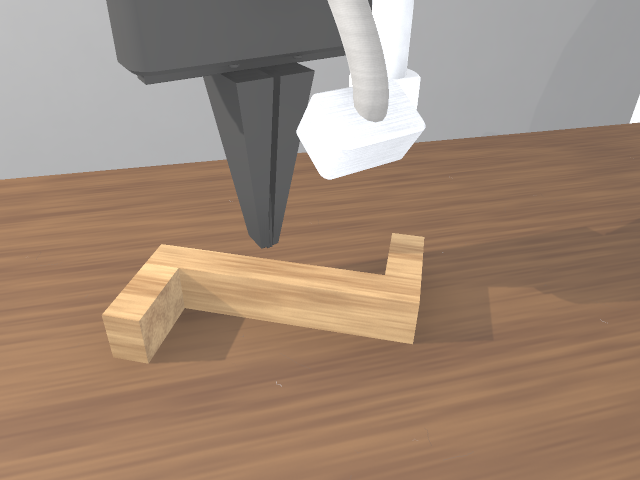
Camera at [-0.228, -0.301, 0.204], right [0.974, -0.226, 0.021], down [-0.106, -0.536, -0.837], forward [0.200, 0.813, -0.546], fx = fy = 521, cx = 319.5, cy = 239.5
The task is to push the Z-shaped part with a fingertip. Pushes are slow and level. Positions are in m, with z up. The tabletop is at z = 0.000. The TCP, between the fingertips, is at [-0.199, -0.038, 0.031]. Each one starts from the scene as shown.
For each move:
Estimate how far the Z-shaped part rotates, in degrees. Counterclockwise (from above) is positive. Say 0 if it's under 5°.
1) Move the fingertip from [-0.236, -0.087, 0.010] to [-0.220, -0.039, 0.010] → -22
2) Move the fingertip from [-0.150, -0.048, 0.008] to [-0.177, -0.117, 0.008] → -33
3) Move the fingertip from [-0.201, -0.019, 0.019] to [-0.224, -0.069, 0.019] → 21
